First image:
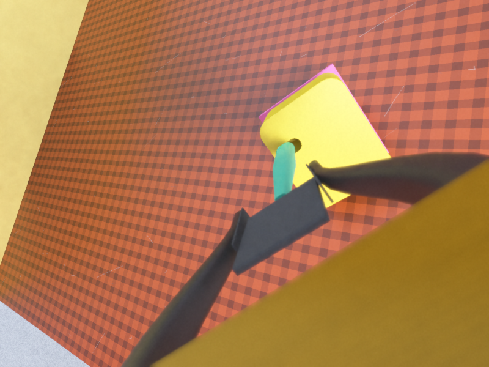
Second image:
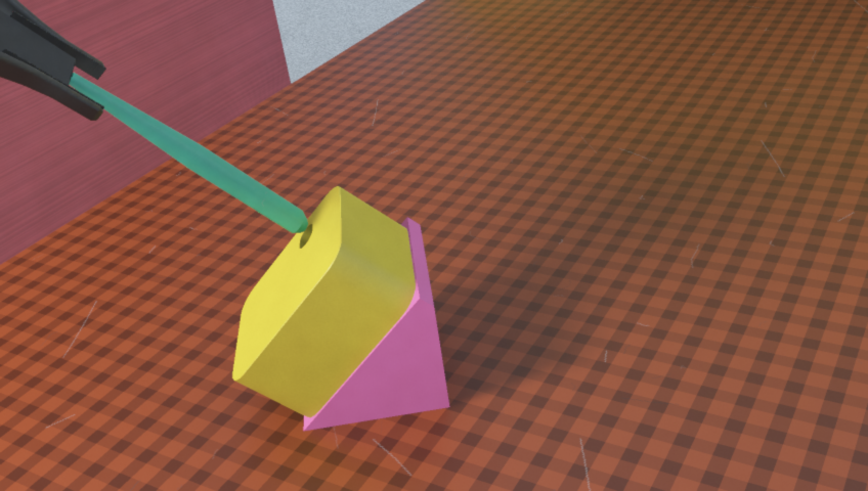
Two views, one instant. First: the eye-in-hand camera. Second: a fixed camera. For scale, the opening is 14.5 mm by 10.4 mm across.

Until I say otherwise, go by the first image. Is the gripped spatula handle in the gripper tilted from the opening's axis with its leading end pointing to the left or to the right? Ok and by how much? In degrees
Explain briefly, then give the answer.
Leading end at (285, 149)
50 mm back along its center line: (284, 164)
If it were straight, that would be at (280, 175)
The difference has a component of 2.3 px to the right
At about 1.76 px/mm, that's 2.3 / 1.76 = 1.3 mm
Its back end leans asin(1.3 / 50) = 1° that way, so its leading end points to the left
Final answer: 1° left

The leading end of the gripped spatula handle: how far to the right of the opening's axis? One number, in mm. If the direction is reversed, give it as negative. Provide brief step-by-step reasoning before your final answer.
Leading end at (285, 149), opening at (292, 146)
Gap along the axis ≈ 2.5 mm
Pushed straight in, it lands at (285, 148)
Its miss has a component of 6.0 px to the left
Scale that way ≈ 1.41 px/mm
Offset = 6.0 / 1.41 = 4.3 mm
Final answer: -4.3

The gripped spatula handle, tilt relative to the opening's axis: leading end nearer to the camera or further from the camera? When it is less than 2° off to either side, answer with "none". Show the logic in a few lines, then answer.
Leading end at (285, 149)
50 mm back along its center line: (284, 164)
If it were straight, that would be at (280, 175)
The difference has a component of 11.9 px nearer to the camera
At about 1.63 px/mm, that's 11.9 / 1.63 = 7.3 mm
Its back end leans asin(7.3 / 50) = 8° that way, so its leading end points further from the camera
Final answer: further

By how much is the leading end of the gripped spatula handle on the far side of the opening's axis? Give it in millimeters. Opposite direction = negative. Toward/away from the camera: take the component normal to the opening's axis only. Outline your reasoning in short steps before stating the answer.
The first image: leading end at (285, 149), opening at (292, 146)
The second image: leading end at (303, 226), opening at (306, 236)
Let g be the gap along the axis, d the offset away from the first image's camera, and s the offset to the right in the first image
s ≈ -4.2 mm
In the first image it looks 2.2 mm out along the axis: 0.3 g + 0.95 d + 0.03 s = 2.2
In the second image it looks 3.2 mm out along the axis: 0.97 g + 0.24 d - 0.09 s = 3.2
Solving: g = 2.5 mm, d = 1.7 mm
Final answer: 1.7
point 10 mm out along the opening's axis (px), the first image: (291, 151)
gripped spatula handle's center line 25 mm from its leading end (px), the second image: (258, 197)
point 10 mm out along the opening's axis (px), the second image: (287, 224)
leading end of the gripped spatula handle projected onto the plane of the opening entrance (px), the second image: (308, 228)

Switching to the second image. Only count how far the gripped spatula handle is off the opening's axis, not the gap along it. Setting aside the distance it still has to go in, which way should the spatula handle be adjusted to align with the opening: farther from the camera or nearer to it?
Nearer
